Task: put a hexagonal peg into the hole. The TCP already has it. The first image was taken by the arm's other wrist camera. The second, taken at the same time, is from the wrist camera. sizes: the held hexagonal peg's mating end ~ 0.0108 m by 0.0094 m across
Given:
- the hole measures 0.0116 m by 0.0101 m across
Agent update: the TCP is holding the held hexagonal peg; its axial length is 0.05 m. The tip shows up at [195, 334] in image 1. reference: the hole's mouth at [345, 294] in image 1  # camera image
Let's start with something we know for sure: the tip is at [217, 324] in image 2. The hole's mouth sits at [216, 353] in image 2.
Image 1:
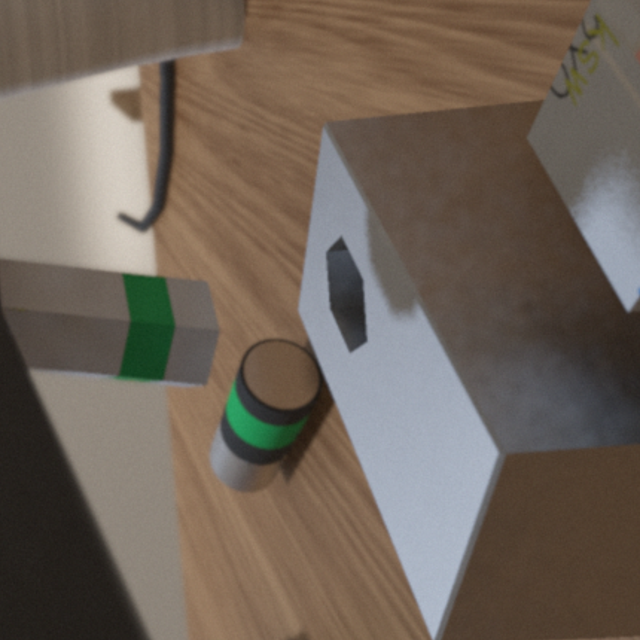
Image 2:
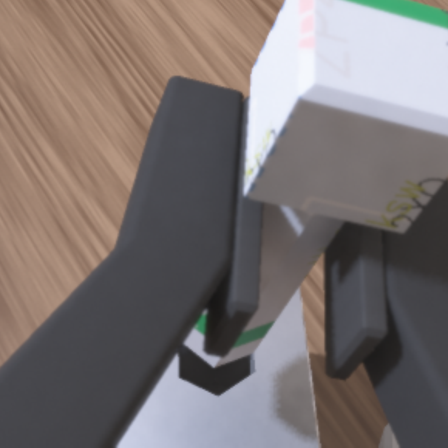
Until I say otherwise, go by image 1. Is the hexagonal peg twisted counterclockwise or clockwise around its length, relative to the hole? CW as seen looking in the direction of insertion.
clockwise
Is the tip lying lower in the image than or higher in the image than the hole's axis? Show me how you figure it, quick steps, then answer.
Tip at [195, 334], hole at [345, 294]
Gap along the axis ≈ 14.7 mm
Pushed straight in, it lands at [358, 321]
Its miss has a component of 27.5 px down in the image
Scale that way ≈ 11.0 px/mm
Offset = 27.5 / 11.0 = 2.5 mm
Answer: lower
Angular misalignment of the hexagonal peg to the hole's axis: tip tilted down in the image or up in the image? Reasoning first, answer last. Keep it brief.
Tip at [195, 334]
10 mm back along its center line: [91, 323]
If it were straight, that would be at [87, 343]
The difference has a component of 19.8 px up in the image
At about 10.95 px/mm, that's 19.8 / 10.95 = 1.8 mm
Its back end leans asin(1.8 / 10) = 10° that way, so its tip points down in the image
Answer: down
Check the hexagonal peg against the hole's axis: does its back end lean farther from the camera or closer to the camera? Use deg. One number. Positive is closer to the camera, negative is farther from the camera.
13
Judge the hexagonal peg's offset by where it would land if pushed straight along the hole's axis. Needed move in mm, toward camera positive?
-2.3 mm
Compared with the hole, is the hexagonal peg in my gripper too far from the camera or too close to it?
It's too close to the camera.
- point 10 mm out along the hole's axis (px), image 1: [237, 304]
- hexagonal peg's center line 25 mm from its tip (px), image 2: [287, 209]
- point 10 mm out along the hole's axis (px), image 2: [215, 317]
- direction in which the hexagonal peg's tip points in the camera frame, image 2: [-0.33, 0.68, 0.66]
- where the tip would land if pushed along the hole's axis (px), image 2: [217, 378]
